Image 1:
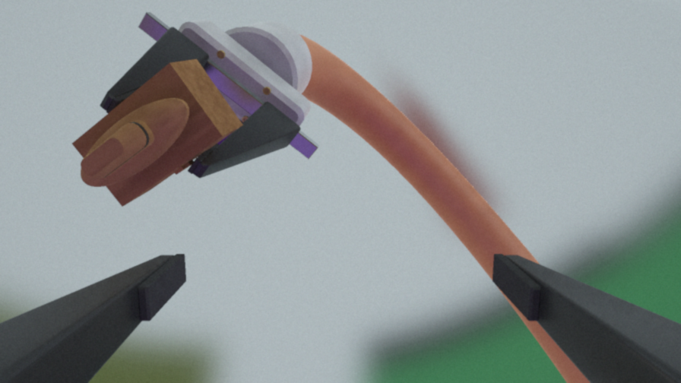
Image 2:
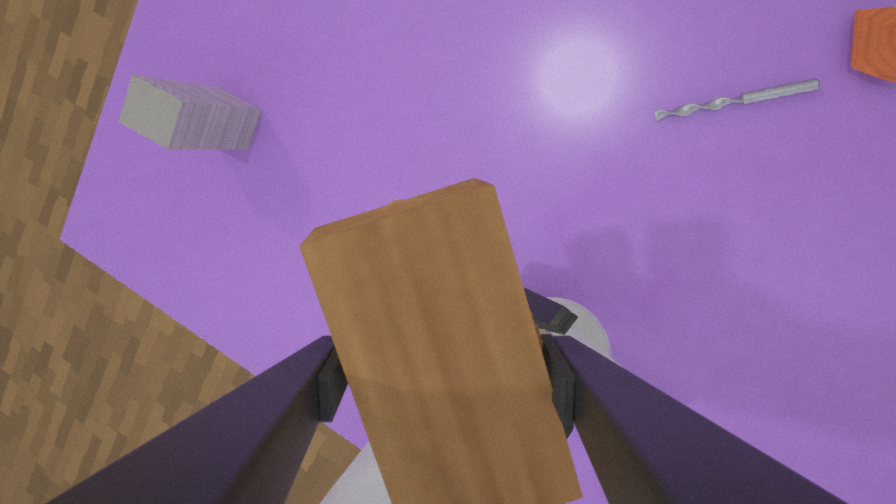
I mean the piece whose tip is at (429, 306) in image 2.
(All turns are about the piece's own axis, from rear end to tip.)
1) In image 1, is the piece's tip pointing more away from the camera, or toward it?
toward
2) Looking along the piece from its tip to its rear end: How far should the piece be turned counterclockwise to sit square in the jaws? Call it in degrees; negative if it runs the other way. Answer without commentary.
17
